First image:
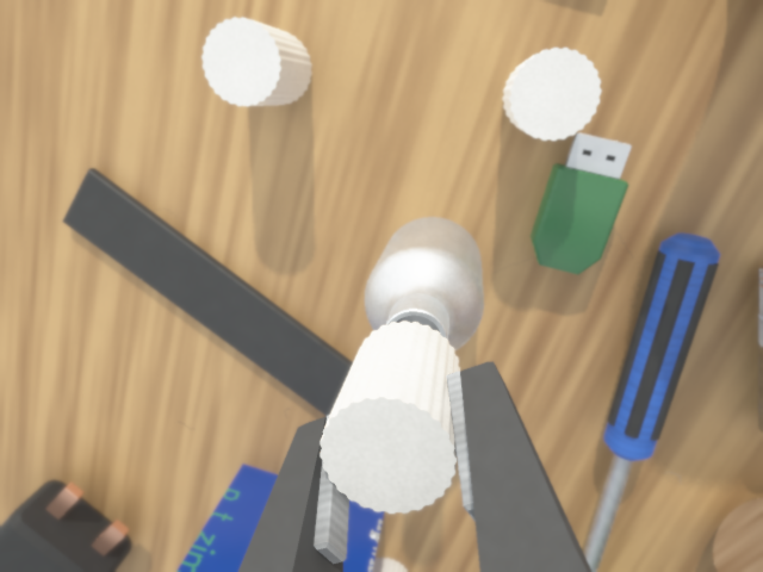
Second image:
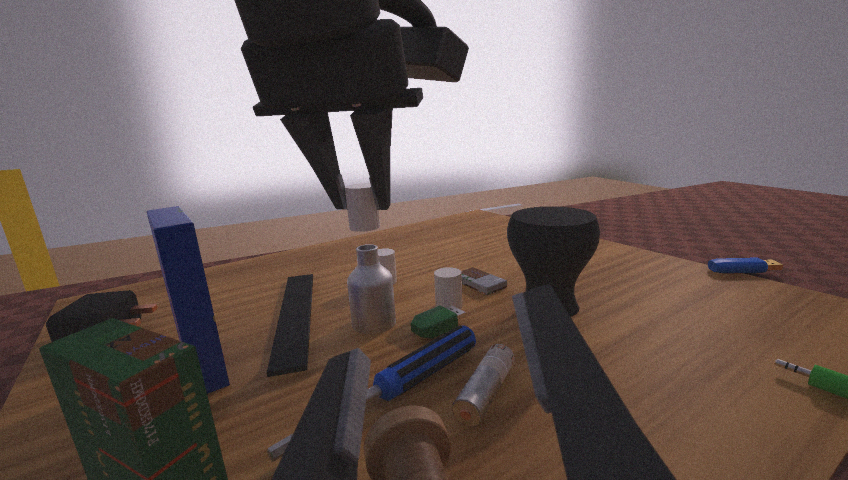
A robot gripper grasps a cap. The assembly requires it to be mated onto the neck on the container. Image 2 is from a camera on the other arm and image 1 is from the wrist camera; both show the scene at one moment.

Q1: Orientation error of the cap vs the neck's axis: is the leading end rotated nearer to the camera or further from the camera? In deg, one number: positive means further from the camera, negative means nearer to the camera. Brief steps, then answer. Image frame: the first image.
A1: If it were straight, the cap would be seen about 29° from end-on
It's seen about 28° from end-on
Its rear end leans 29 - 28 = 1° nearer to the camera, so its leading end points further from the camera
=> 1
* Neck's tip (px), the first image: (414,340)
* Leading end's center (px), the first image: (407,369)
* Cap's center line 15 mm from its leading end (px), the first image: (397,412)
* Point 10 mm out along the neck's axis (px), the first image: (410,362)
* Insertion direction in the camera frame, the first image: [0.15, -0.33, 0.93]
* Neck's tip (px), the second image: (366,247)
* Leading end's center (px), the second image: (364,227)
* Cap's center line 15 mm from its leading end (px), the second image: (362,204)
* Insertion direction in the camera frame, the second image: [0.05, 0.95, 0.29]
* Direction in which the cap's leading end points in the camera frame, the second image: [0.05, 0.96, 0.29]
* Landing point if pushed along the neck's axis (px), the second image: (366,247)
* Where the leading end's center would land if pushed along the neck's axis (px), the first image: (414,339)
